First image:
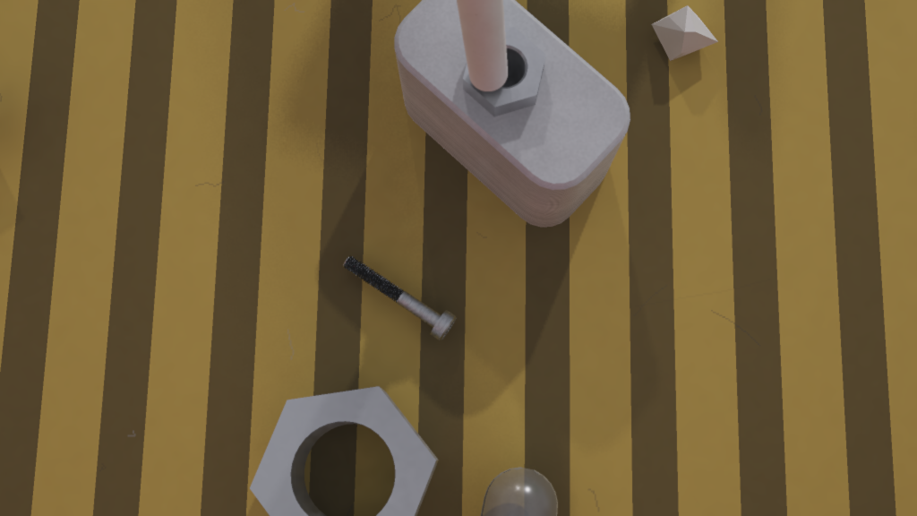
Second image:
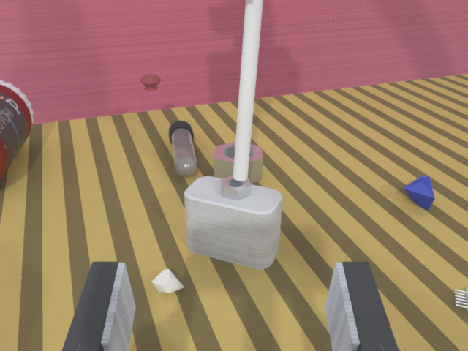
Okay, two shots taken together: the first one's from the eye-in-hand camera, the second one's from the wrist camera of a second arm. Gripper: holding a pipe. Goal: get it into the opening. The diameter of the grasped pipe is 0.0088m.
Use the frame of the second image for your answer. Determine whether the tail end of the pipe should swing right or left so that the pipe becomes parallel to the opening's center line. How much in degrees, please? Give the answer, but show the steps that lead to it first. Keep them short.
Bottom at (240, 177)
50 mm back along its center line: (246, 97)
If it were straight, that would be at (241, 98)
The difference has a component of 5.3 px right
At about 1.8 px/mm, that's 5.3 / 1.8 = 2.9 mm
Its tail end leans asin(2.9 / 50) = 3° that way, so its bottom points left
Final answer: Left, 3°
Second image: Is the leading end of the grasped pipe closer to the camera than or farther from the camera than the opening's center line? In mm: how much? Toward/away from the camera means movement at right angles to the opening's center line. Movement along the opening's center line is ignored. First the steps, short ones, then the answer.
The second image: bottom at (240, 177), opening at (235, 182)
The first image: bottom at (488, 73), opening at (504, 66)
Let g be the gap along the axis, d the offset away from the second image's camera, and s the offset to the right in the second image
s ≈ 2.6 mm
In the second image it looks 3.2 mm out along the axis: 0.87 g + 0.49 d = 3.2
In the first image it looks -1.7 mm out along the axis: 0.37 g - 0.89 d + 0.26 s = -1.7
Solving: g = 1.8 mm, d = 3.4 mm
Final answer: Farther, 3.4 mm
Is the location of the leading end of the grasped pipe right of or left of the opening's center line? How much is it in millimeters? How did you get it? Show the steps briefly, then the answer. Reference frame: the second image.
Bottom at (240, 177), opening at (235, 182)
Gap along the axis ≈ 1.8 mm
Pushed straight in, it lands at (240, 180)
Its miss has a component of 4.4 px right
Scale that way ≈ 1.66 px/mm
Offset = 4.4 / 1.66 = 2.7 mm
Final answer: Right, 2.7 mm
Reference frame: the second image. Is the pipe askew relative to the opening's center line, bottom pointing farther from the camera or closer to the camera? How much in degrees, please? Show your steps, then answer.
Bottom at (240, 177)
50 mm back along its center line: (246, 97)
If it were straight, that would be at (241, 98)
The difference has a component of 0.6 px farther from the camera
At about 0.59 px/mm, that's 0.6 / 0.59 = 1.0 mm
Its tail end leans asin(1.0 / 50) = 1° that way, so its bottom points closer to the camera
Final answer: Closer, 1°
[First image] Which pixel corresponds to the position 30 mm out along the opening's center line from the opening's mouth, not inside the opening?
(509, 10)
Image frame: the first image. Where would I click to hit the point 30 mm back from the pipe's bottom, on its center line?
(481, 16)
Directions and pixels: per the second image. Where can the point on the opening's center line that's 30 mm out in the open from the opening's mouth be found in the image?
(236, 136)
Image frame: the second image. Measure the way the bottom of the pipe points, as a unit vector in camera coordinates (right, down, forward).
[-0.06, 0.89, 0.45]
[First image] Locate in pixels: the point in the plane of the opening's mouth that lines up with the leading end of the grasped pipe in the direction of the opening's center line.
(488, 75)
